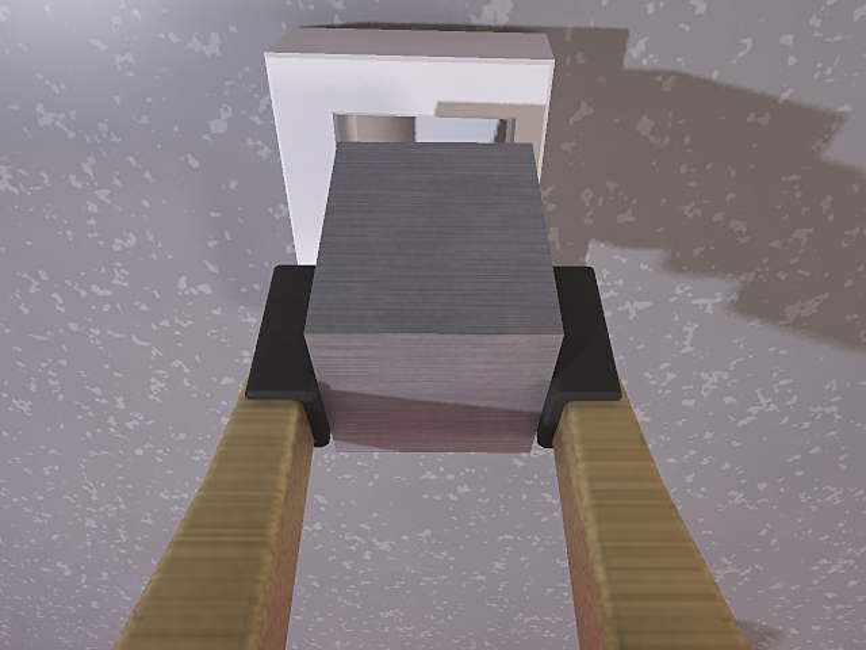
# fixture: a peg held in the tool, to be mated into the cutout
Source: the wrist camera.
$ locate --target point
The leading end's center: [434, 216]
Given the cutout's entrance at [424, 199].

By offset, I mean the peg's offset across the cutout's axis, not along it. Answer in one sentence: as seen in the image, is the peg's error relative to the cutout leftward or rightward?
Its error is rightward.

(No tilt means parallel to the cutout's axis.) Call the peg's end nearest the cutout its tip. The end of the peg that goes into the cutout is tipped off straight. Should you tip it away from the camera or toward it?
away

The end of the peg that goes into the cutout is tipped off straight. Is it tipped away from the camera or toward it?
toward

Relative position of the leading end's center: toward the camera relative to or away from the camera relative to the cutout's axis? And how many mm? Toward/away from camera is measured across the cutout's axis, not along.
3.7 mm toward

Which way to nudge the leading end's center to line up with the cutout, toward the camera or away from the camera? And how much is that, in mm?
3.7 mm away

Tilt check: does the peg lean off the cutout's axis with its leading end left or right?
Left

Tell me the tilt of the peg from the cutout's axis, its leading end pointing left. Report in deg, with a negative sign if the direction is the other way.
6

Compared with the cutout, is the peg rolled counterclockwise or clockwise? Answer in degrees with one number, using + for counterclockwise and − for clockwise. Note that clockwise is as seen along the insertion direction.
0
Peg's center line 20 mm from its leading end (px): [434, 307]
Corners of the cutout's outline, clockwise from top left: [336, 115], [512, 121], [499, 271], [350, 264]
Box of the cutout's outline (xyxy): [336, 115, 512, 271]
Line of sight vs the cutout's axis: 26 degrees
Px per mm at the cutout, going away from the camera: 4.8
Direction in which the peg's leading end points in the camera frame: [0.00, -0.79, 0.62]
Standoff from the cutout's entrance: 13.1 mm
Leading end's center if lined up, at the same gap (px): [417, 233]
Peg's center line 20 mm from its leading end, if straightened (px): [424, 282]
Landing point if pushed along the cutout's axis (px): [439, 183]
